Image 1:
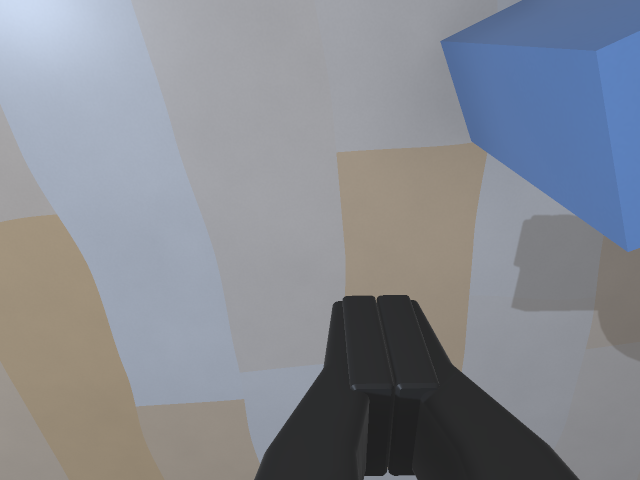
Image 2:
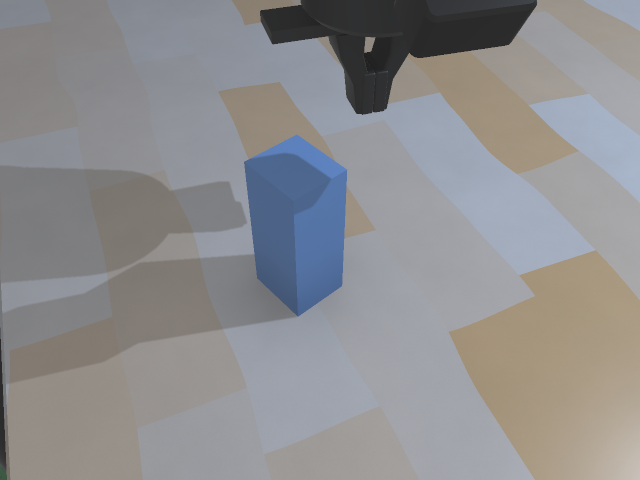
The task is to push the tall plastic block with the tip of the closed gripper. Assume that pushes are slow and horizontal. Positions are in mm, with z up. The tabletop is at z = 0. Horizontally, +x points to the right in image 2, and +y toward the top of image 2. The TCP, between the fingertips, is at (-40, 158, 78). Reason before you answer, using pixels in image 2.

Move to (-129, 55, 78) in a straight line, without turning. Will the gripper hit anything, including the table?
Path of the gripper's tip: (366, 102) to (156, 247)
Height above the table: 78 mm to 78 mm
After 37 mm, a finger hits the tall plastic block at (306, 142).
Answer: Yes
